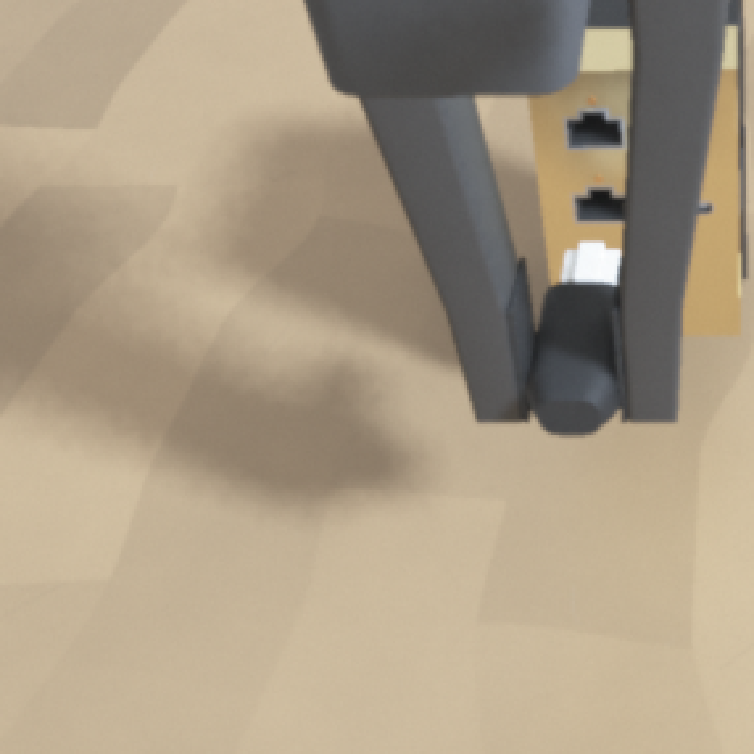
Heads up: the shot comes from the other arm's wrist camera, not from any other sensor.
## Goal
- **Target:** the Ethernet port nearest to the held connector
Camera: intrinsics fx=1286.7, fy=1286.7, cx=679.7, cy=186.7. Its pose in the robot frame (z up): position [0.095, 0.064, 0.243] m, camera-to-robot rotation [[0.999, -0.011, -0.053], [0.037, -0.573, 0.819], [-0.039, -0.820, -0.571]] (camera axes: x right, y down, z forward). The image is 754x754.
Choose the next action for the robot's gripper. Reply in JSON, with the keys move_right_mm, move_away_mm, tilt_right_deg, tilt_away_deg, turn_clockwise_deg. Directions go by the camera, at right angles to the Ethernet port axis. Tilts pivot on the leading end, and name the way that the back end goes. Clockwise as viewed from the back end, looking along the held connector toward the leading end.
{"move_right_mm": 0.0, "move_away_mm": -0.2, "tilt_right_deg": 0, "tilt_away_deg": 0, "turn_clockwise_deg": 0}
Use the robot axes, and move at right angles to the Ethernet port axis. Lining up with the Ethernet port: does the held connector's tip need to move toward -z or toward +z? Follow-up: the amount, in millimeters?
+z, 0.2 mm
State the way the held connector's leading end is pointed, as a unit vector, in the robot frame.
[0.00, 1.00, 0.00]
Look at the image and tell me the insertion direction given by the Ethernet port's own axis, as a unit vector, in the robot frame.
[0.00, 1.00, 0.00]
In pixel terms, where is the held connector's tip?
(594, 261)
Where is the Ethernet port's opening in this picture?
(601, 208)
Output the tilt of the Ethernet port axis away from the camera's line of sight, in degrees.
36 deg
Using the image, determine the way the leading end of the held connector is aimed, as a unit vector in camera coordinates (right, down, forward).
[0.04, -0.57, 0.82]
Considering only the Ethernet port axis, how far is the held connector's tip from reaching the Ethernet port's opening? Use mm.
19.8 mm
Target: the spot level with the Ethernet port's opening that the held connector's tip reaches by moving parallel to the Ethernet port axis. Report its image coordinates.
(601, 209)
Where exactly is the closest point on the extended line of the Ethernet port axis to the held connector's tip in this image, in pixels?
(593, 261)
